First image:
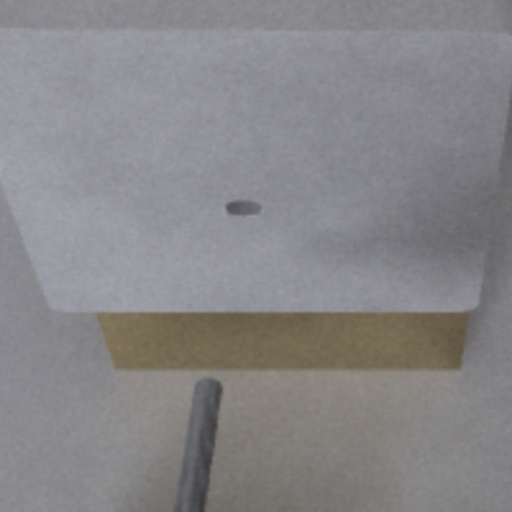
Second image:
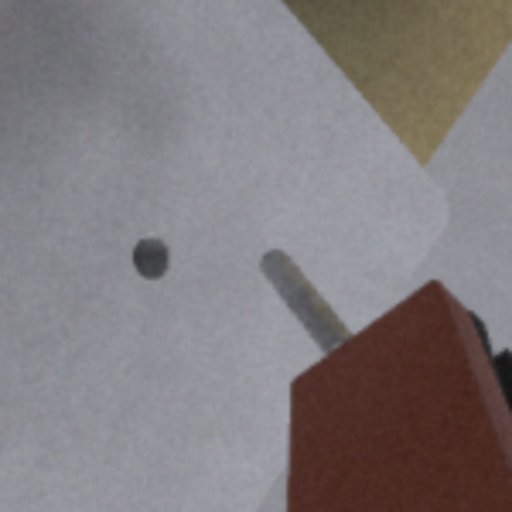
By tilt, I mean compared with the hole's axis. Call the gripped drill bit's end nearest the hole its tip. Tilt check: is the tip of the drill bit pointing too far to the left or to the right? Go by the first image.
right

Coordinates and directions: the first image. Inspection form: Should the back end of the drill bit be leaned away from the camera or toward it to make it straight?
The back end should be leaned 29° away from the camera.

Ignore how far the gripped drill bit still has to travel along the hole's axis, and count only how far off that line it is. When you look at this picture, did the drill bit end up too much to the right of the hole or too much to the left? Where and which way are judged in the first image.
left
